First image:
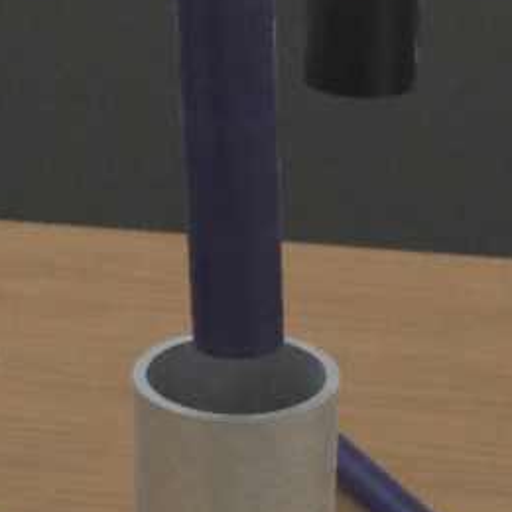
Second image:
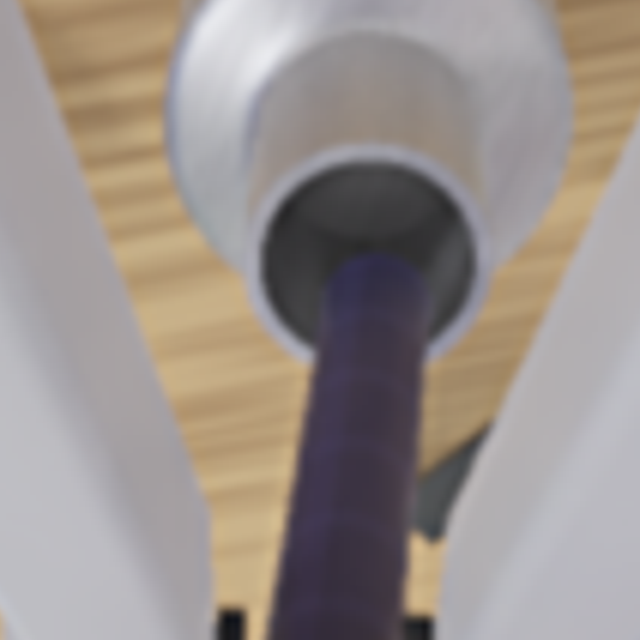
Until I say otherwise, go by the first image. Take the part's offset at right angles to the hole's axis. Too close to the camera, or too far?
Too close.

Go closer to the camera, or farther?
Farther.

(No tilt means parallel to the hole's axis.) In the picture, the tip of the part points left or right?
right
